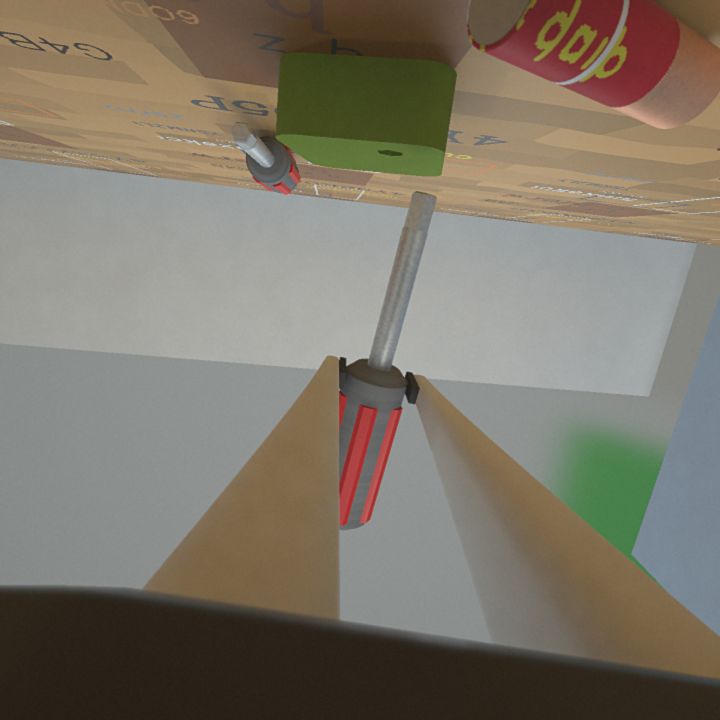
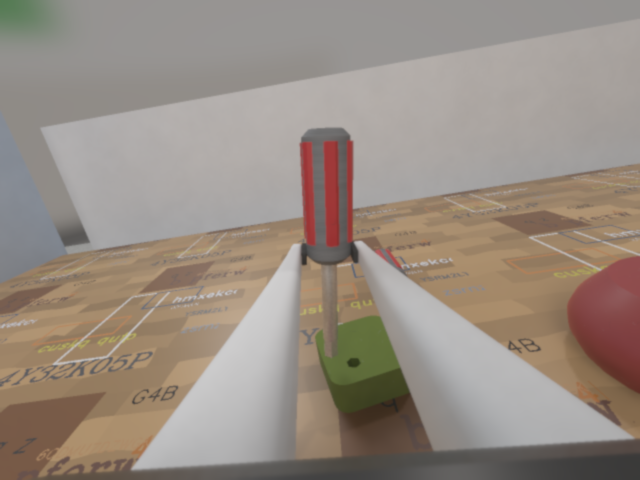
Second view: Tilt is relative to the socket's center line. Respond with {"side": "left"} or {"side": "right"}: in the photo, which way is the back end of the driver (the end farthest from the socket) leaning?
{"side": "right"}
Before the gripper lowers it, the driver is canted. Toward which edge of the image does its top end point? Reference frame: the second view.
Right
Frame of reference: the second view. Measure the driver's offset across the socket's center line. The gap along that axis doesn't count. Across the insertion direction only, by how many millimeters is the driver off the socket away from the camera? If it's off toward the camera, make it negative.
-1.9 mm
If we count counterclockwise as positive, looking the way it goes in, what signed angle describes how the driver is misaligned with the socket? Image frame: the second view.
-11°
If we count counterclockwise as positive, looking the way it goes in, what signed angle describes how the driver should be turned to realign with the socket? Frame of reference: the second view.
11°
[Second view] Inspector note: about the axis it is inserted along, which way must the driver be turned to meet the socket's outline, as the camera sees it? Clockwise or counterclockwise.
counterclockwise
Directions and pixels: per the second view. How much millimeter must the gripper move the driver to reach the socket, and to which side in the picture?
10.9 mm to the right
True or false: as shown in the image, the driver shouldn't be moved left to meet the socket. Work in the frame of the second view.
True
